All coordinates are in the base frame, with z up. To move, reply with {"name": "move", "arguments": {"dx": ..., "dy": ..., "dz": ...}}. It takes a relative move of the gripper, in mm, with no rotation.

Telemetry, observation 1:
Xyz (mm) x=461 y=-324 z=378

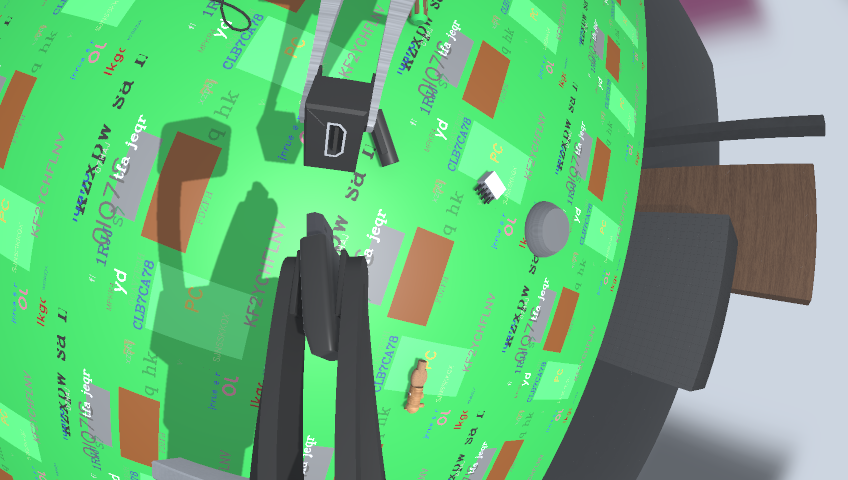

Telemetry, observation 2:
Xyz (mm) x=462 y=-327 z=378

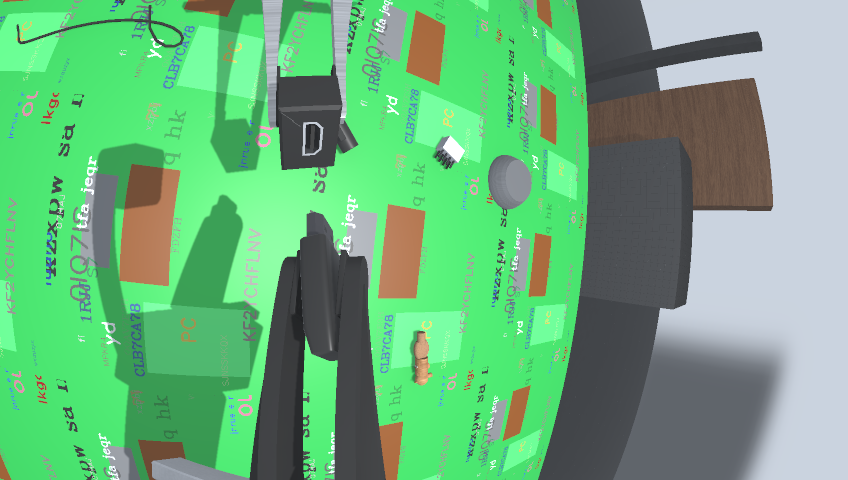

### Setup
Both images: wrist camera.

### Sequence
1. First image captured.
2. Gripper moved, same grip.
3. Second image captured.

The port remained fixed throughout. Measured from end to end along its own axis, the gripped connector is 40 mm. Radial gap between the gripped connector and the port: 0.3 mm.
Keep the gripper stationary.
{"name": "move", "arguments": {"dx": 0, "dy": 0, "dz": 0}}

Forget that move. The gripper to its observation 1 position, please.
{"name": "move", "arguments": {"dx": -1, "dy": 3, "dz": 0}}
